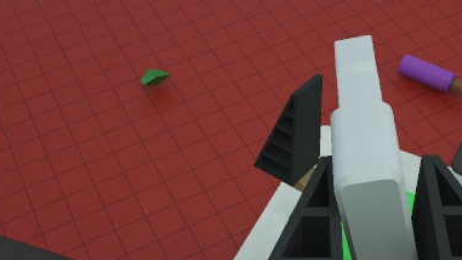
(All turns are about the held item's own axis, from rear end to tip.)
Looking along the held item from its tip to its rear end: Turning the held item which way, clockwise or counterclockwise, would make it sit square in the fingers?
counterclockwise

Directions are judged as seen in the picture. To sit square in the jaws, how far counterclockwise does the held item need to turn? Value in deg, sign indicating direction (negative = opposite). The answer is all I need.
-12
